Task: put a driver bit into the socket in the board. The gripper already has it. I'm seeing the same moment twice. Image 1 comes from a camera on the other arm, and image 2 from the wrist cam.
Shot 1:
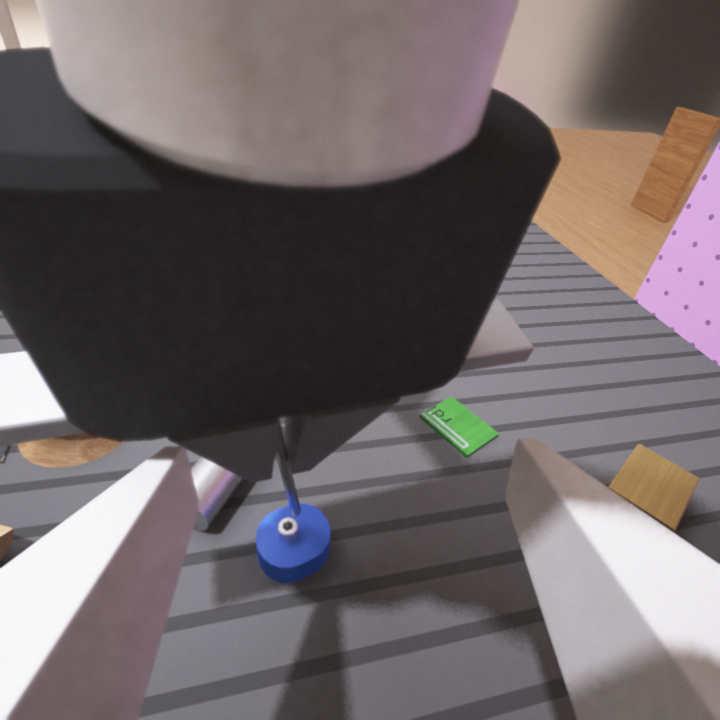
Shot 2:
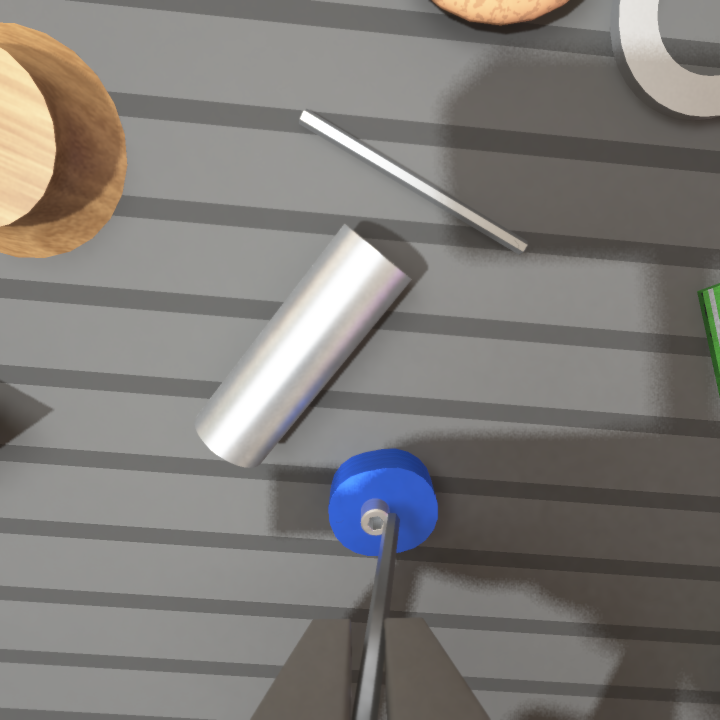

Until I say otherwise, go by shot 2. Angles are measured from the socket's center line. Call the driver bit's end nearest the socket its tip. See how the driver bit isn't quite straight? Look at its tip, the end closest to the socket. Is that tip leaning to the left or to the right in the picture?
Right
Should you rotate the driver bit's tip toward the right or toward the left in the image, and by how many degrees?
Toward the left, 8°
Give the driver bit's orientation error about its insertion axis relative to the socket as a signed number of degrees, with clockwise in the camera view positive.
11°
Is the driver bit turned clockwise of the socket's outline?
Yes.
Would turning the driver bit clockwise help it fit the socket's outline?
No.
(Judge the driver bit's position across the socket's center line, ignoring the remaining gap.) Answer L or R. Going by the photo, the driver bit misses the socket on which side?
R
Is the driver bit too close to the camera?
Yes.
